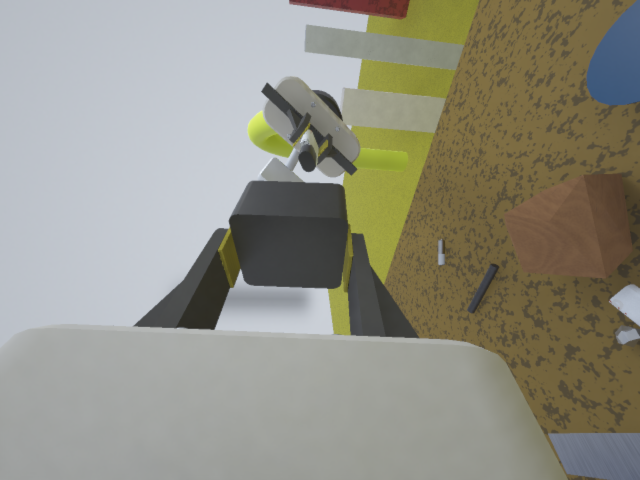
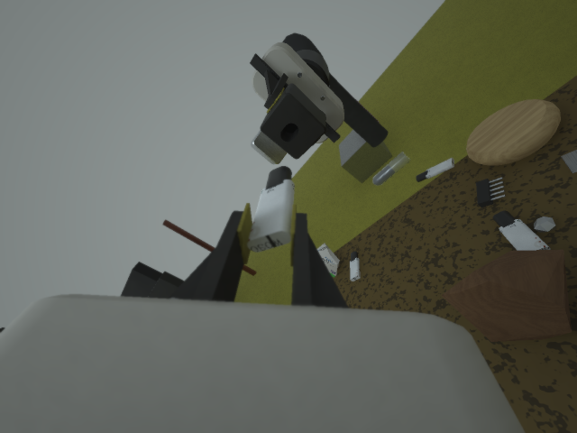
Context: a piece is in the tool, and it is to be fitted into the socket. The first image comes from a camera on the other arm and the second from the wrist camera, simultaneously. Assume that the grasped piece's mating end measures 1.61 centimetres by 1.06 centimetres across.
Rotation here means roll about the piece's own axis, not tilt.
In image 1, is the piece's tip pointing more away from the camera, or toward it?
toward
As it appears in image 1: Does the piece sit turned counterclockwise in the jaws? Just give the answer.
no
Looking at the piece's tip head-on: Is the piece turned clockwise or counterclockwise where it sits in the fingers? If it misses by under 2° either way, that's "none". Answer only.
clockwise
